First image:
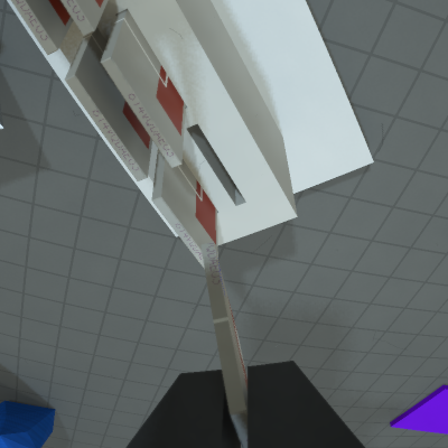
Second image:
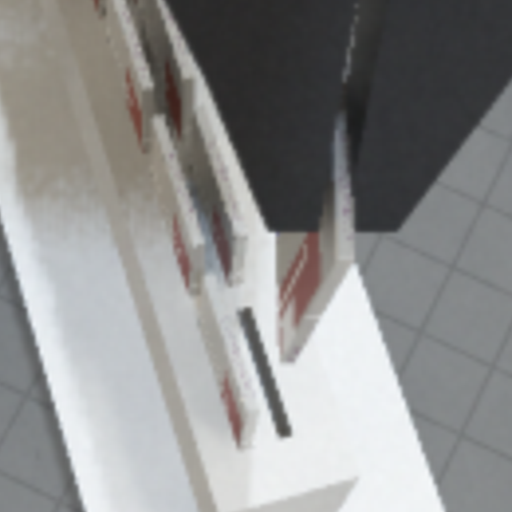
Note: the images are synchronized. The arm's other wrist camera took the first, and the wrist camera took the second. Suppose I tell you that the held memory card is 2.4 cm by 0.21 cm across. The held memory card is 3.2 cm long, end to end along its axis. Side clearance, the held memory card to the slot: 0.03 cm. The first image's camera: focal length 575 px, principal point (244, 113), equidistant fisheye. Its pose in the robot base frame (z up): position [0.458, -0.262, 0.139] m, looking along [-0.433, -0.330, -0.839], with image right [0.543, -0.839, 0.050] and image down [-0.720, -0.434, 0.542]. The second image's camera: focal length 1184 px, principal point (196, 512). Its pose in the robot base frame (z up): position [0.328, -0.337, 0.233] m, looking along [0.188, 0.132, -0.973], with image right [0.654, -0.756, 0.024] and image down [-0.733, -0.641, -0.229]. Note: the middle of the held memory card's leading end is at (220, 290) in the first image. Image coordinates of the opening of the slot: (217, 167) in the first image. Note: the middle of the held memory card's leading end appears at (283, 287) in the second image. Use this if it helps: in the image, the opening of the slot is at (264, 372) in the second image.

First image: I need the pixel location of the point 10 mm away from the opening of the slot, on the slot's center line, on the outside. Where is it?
(218, 197)

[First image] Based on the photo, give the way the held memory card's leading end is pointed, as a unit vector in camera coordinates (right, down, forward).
[-0.16, -0.49, 0.86]

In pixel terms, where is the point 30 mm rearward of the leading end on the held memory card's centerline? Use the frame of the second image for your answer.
(337, 176)

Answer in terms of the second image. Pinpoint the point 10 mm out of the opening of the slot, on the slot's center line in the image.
(269, 351)

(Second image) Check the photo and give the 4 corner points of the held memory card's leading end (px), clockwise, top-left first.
(273, 212), (287, 212), (293, 365), (278, 364)

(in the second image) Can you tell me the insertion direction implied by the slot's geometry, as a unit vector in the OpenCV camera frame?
[-0.02, 0.23, 0.97]

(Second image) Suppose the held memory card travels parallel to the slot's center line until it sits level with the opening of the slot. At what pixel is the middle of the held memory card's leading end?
(264, 371)

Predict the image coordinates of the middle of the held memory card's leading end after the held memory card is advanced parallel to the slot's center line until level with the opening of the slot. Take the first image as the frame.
(217, 167)

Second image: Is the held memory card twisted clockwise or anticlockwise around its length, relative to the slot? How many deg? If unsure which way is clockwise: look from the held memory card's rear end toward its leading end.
clockwise, 16.3°

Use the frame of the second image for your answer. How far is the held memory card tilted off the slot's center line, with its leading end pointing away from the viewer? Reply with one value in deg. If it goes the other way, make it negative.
-3.7

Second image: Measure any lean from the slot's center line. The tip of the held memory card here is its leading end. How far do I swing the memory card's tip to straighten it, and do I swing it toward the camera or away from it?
3.7°, away from the camera

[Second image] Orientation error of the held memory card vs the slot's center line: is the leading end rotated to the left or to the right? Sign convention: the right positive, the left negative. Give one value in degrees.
-6.3

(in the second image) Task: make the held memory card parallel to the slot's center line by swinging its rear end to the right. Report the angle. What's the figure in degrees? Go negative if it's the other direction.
-6.3

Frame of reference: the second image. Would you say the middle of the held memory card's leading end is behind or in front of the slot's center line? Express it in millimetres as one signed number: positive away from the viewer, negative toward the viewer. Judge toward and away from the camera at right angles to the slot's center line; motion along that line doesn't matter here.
0.1
